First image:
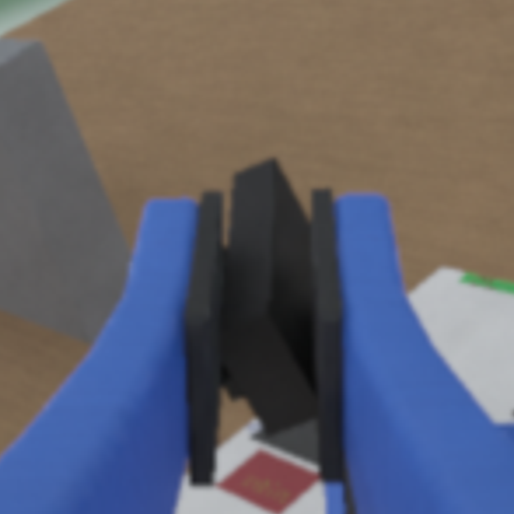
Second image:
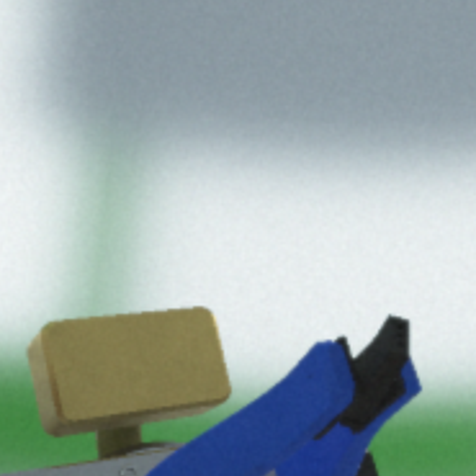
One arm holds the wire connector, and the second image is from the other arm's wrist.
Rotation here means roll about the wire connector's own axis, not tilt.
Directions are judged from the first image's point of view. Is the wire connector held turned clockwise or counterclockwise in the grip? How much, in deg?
counterclockwise, 23.9°
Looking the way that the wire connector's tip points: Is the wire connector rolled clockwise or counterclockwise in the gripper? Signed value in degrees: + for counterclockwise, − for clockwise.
23.9
